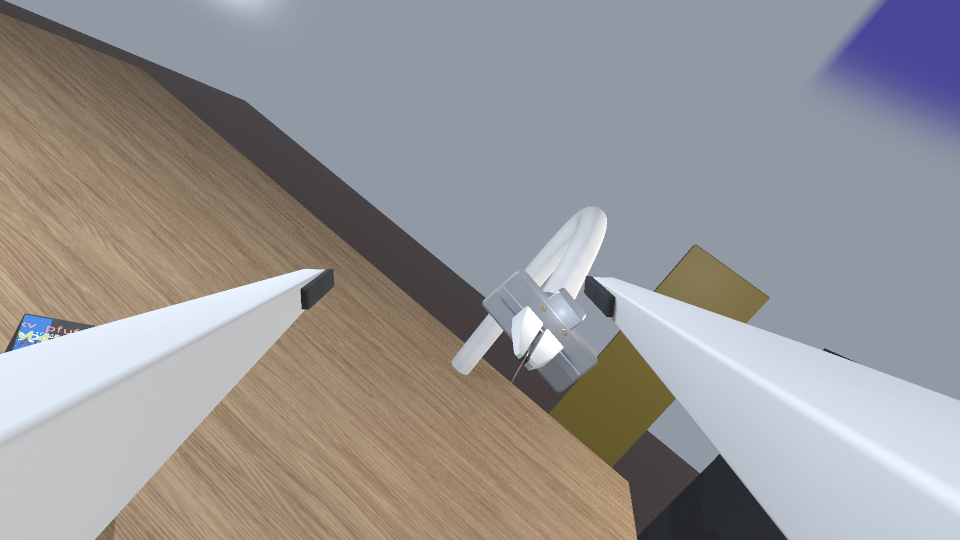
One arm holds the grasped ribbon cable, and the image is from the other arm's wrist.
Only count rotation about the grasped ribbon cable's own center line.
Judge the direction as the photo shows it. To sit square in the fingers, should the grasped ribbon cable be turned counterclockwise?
no
